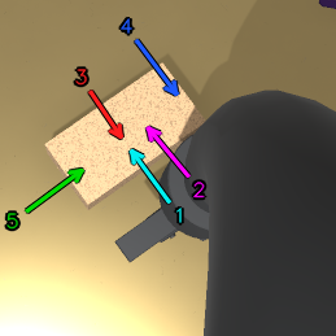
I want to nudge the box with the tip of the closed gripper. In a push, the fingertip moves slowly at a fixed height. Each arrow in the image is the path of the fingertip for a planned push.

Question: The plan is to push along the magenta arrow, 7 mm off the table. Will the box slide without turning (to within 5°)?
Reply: No.
